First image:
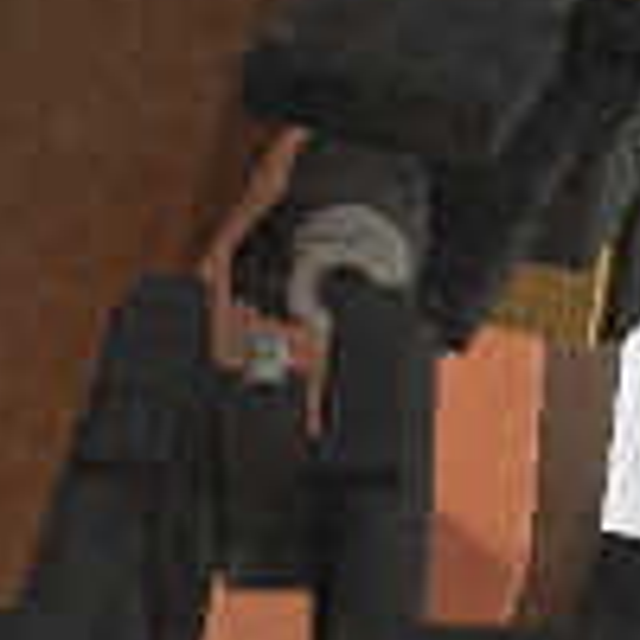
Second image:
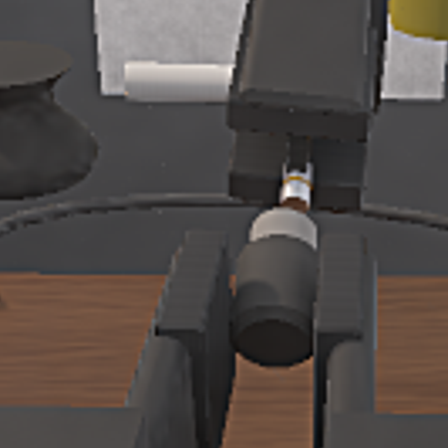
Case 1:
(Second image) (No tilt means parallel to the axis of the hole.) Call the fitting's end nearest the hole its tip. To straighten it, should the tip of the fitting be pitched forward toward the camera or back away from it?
The tip should be pitched forward toward the camera.
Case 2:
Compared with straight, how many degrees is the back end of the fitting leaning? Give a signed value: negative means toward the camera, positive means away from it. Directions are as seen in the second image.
-7°
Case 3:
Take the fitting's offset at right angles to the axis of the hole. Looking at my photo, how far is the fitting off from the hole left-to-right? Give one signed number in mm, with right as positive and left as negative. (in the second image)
+1.3 mm
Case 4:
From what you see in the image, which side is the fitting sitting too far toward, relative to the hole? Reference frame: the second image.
The right
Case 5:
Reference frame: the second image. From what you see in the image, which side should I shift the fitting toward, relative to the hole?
The left
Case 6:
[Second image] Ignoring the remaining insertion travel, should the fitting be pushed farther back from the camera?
No.
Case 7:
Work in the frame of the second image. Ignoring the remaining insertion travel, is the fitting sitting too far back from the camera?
Yes.
